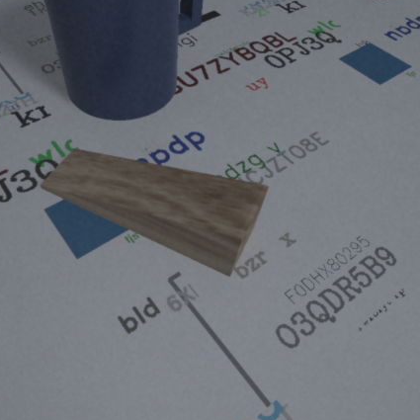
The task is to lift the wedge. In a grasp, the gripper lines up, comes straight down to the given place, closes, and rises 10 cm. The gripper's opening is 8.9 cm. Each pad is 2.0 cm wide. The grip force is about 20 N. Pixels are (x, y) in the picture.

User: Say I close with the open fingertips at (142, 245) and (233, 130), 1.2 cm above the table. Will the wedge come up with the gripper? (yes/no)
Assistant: yes
